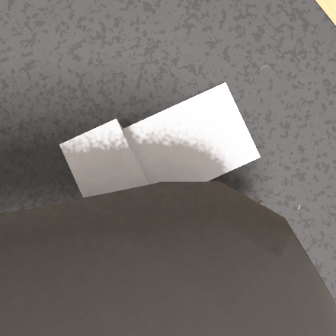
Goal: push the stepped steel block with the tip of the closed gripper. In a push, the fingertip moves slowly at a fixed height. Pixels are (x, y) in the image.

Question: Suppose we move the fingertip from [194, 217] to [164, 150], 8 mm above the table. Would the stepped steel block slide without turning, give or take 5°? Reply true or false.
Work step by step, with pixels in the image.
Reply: In the image, it goes mostly up.
The center of mass is at [140, 165].
The push's line passes right of the center of mass.
Pushing up, right of the center of mass, turns it counterclockwise.
Answer: false
